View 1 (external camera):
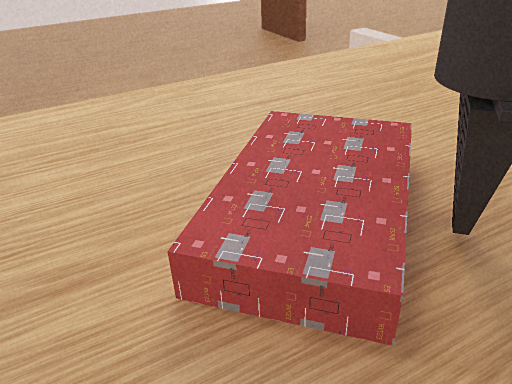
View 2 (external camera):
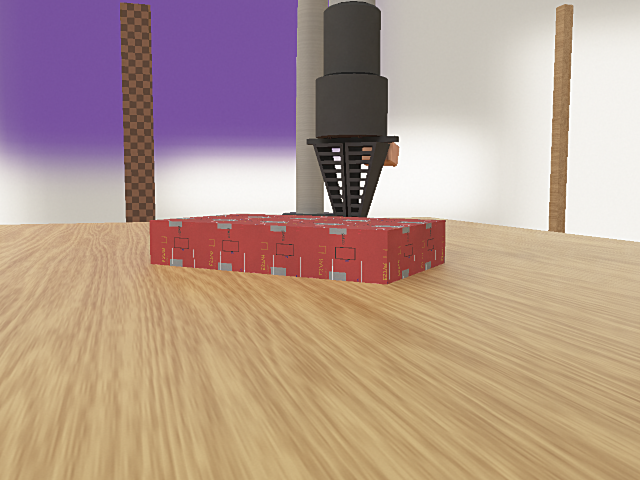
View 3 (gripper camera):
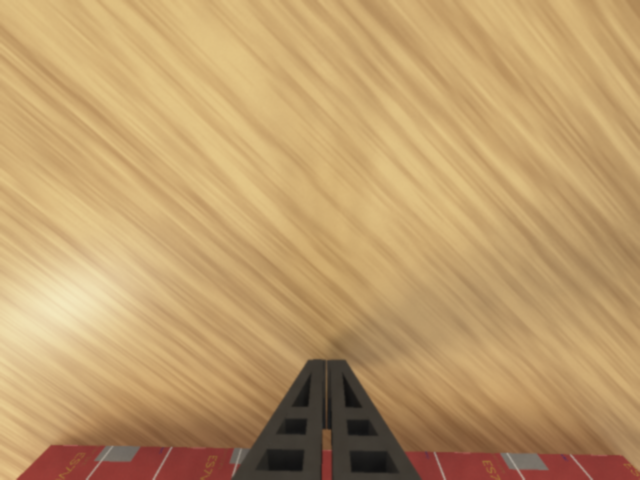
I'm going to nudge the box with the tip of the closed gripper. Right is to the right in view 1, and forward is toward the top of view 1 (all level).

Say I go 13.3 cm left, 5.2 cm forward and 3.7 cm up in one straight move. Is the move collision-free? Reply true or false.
false
